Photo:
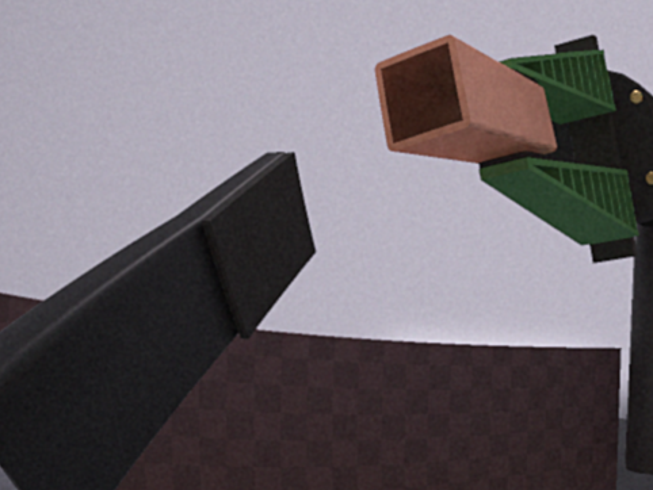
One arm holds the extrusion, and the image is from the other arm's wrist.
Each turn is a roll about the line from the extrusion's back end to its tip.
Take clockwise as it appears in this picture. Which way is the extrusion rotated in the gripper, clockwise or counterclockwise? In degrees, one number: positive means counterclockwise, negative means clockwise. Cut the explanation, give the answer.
+3
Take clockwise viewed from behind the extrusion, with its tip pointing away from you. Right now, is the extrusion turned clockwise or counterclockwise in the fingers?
clockwise
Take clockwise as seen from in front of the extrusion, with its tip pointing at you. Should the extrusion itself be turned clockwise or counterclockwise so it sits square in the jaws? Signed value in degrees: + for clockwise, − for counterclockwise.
+3
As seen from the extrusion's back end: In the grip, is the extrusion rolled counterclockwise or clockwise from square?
clockwise
